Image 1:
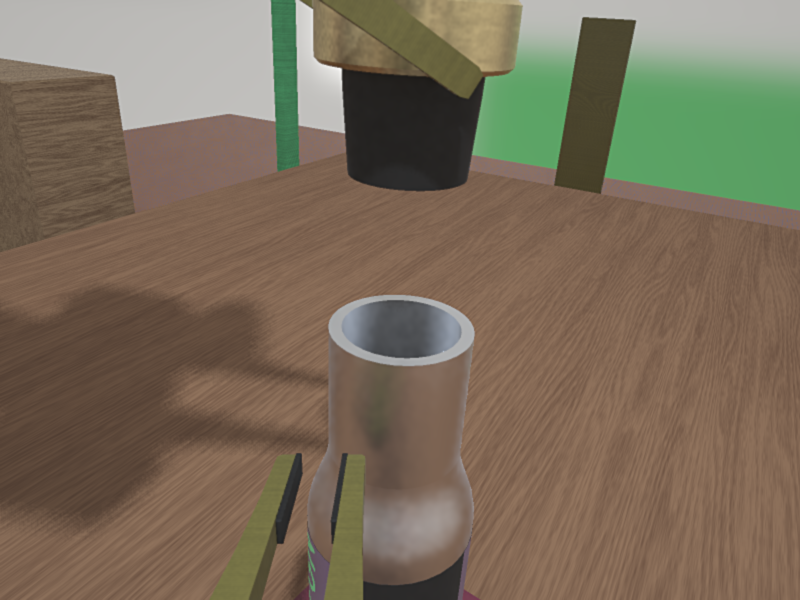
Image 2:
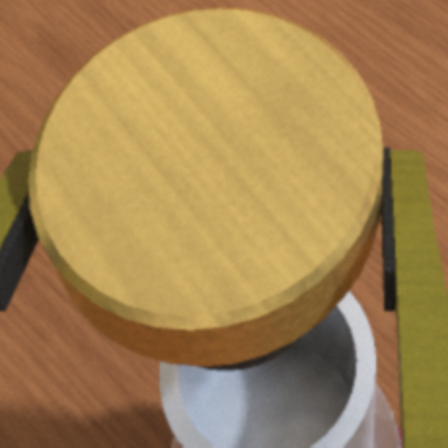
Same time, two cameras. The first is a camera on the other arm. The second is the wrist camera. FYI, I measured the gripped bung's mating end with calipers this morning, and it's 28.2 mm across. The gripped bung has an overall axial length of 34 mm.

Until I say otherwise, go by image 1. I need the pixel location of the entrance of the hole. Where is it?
(401, 326)
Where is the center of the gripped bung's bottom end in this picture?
(407, 174)
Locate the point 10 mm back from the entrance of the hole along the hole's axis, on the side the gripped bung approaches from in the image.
(404, 288)
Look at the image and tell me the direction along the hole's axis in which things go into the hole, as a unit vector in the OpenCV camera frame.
[-0.05, 0.90, 0.44]
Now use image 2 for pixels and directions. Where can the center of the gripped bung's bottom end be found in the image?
(233, 271)
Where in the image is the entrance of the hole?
(267, 362)
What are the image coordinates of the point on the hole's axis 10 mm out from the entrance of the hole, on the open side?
(263, 340)
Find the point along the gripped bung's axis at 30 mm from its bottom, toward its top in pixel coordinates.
(210, 165)
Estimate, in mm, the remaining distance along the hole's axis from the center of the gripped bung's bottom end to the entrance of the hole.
35.8 mm
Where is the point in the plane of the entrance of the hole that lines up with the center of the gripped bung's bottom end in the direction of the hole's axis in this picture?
(253, 363)
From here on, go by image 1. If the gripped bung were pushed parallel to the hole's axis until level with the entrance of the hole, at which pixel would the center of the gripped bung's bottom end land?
(399, 321)
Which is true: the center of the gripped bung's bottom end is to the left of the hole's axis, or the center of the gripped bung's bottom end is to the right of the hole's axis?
Left
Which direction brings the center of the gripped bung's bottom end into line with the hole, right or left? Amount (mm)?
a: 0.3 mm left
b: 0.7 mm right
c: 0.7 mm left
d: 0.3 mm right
b
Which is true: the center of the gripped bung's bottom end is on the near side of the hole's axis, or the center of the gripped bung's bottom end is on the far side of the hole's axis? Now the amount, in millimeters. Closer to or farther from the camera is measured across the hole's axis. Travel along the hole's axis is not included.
Far side, 2.3 mm
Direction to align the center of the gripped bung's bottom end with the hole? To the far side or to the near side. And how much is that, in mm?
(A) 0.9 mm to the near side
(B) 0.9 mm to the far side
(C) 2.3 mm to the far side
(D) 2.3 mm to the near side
D
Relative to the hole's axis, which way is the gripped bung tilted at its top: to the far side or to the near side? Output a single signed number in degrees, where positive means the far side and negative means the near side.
0
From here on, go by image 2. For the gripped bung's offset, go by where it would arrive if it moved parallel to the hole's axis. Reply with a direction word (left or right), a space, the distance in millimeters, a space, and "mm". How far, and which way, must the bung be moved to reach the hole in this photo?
right 2.3 mm
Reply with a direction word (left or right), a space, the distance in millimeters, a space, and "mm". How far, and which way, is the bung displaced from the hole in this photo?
left 2.3 mm
